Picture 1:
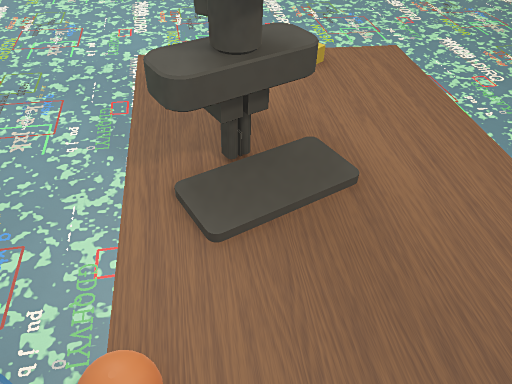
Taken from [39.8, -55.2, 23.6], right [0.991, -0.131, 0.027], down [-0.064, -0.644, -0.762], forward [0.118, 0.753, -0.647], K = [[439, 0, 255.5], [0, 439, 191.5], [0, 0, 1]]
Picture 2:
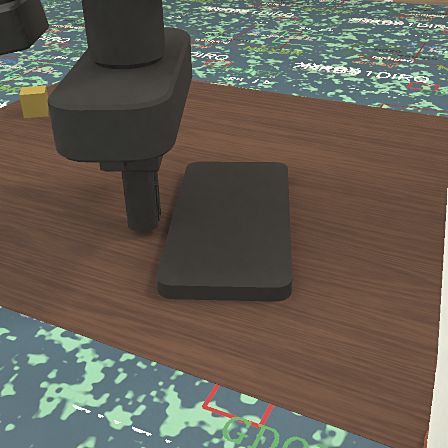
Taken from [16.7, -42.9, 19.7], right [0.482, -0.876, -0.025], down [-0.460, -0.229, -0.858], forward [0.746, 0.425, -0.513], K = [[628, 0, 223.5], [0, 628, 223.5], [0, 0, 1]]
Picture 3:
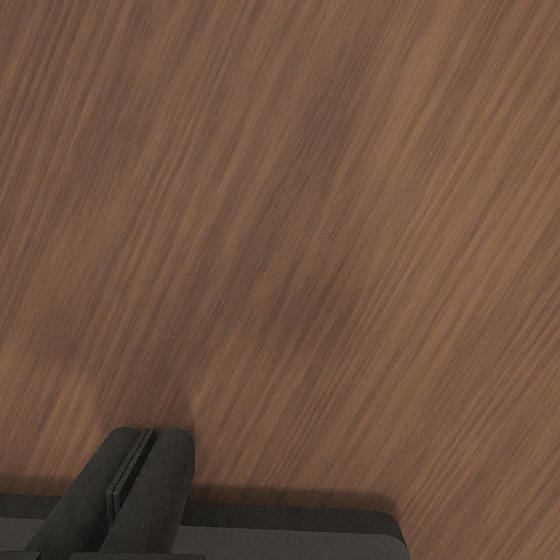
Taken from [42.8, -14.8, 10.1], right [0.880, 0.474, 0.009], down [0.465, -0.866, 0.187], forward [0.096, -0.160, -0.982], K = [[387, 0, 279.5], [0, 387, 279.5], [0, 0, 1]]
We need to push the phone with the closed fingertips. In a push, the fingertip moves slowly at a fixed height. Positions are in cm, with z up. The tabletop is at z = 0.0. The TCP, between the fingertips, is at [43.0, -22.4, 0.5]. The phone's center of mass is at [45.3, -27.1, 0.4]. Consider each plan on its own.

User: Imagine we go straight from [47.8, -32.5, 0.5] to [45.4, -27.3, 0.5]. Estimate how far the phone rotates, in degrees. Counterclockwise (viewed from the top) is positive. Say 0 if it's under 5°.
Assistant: 0

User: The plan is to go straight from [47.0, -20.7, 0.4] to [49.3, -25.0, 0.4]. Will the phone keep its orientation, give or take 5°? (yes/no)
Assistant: no

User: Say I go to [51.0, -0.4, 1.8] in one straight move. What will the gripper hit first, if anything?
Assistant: Nothing
